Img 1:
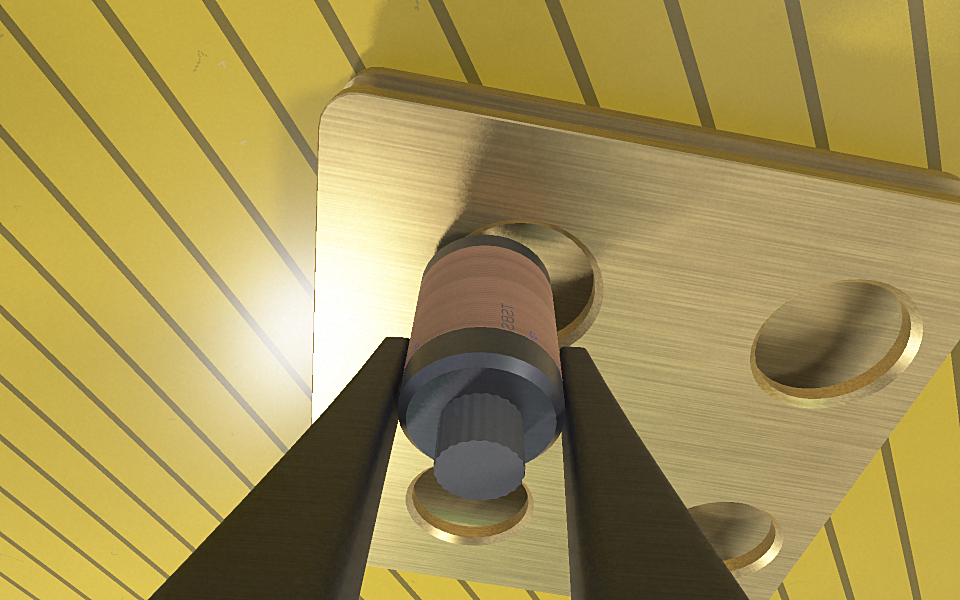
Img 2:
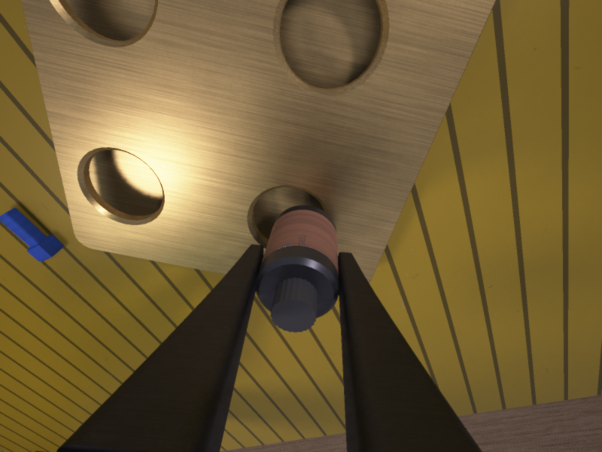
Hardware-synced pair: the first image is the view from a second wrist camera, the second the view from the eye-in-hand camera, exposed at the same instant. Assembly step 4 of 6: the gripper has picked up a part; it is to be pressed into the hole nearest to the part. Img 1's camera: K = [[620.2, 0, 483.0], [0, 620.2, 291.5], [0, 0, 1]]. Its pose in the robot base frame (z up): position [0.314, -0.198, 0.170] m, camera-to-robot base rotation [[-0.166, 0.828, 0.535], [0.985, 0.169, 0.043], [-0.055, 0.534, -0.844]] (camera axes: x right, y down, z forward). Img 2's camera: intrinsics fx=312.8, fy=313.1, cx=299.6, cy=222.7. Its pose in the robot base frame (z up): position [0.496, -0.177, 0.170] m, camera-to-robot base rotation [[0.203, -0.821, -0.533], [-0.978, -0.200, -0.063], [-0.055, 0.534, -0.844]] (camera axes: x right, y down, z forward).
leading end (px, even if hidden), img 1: (486, 287)
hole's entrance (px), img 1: (519, 294)
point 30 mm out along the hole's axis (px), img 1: (519, 363)
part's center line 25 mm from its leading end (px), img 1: (483, 347)
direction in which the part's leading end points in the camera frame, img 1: [0.02, -0.57, 0.82]
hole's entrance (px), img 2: (288, 223)
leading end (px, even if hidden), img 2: (304, 232)
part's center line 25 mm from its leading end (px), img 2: (301, 259)
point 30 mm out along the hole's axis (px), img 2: (282, 257)
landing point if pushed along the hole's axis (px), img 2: (304, 229)
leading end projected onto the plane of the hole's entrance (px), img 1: (486, 282)

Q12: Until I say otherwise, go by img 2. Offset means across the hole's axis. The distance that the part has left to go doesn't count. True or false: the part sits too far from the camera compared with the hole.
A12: True

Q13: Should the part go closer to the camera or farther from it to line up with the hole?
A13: Closer

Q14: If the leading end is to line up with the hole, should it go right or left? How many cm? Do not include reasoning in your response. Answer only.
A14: 0.94 cm left

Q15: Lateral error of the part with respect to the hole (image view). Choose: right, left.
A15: Right

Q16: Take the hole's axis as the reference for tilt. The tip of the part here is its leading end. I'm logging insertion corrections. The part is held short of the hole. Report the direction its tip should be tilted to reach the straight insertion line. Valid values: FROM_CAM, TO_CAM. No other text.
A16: TO_CAM

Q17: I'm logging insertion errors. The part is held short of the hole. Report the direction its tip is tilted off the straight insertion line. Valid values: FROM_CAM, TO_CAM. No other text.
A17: FROM_CAM

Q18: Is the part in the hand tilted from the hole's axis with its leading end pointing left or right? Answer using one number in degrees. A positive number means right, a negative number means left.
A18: 2

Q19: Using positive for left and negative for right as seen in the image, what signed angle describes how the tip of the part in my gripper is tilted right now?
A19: -2°
